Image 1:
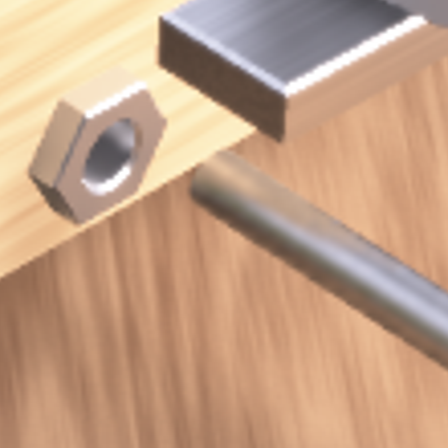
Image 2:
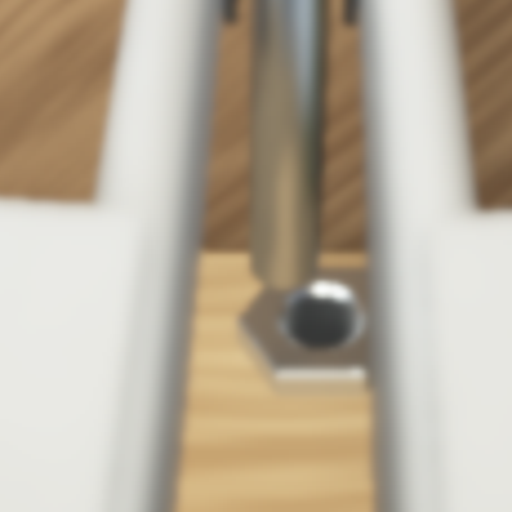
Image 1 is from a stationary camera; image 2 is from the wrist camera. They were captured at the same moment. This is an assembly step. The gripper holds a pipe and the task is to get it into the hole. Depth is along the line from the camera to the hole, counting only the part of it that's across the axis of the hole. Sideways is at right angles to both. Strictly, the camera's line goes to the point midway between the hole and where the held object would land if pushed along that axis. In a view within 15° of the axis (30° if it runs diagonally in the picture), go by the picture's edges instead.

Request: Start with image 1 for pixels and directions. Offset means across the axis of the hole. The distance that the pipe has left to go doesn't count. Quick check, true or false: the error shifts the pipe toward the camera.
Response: False

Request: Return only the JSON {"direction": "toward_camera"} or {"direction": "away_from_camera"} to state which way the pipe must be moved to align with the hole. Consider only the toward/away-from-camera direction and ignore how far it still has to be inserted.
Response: {"direction": "toward_camera"}

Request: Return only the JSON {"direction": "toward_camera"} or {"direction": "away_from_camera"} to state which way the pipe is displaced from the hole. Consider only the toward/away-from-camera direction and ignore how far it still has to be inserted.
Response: {"direction": "away_from_camera"}

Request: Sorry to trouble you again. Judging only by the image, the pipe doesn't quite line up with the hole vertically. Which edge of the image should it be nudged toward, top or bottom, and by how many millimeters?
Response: Bottom, 3.6 mm

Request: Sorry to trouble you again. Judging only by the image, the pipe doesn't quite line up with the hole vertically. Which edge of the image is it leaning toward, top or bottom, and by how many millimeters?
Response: Top, 3.6 mm

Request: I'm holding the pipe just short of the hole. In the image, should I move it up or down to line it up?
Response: down
